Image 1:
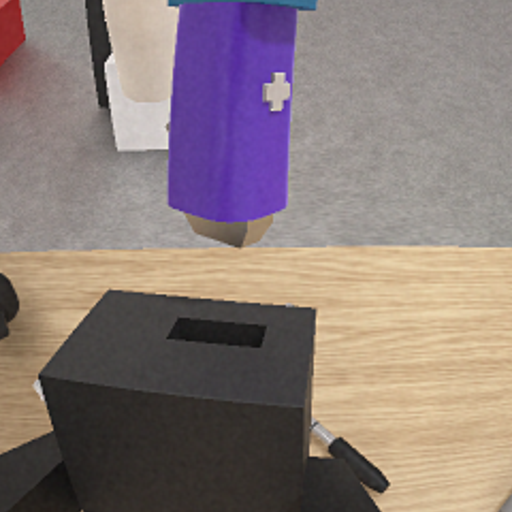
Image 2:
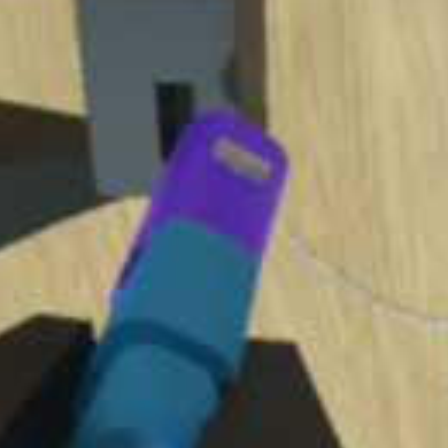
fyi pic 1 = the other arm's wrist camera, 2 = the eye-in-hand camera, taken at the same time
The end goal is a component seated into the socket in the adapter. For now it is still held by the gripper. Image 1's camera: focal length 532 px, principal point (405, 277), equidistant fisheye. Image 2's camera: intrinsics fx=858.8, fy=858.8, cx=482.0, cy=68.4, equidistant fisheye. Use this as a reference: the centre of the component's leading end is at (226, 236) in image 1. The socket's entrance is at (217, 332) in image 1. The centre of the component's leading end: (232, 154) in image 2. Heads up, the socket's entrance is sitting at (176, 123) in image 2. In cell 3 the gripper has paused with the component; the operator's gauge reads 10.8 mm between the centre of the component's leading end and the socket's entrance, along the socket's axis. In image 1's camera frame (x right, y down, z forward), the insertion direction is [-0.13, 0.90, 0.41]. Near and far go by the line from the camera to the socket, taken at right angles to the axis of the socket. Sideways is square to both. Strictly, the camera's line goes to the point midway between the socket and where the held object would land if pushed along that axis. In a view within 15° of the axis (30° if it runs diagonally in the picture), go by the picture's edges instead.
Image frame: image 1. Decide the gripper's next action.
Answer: Twist the component 30° anticlockwise, as seen from its back end. Move the component 1.7 mm to the left and 11.2 mm toward the viewer. Then guide it straight in.
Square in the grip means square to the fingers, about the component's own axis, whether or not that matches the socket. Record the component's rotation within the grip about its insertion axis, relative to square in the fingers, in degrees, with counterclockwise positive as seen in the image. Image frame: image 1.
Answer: -28°
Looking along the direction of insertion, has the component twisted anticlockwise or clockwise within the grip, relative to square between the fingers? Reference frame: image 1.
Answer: clockwise
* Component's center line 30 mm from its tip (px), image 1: (235, 44)
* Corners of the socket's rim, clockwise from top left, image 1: (178, 317), (267, 325), (260, 348), (166, 338)
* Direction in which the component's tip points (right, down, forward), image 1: [-0.13, 0.90, 0.41]
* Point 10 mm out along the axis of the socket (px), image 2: (161, 153)
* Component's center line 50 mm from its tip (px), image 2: (148, 391)
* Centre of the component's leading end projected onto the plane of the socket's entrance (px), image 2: (244, 121)
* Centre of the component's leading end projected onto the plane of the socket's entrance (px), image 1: (227, 297)
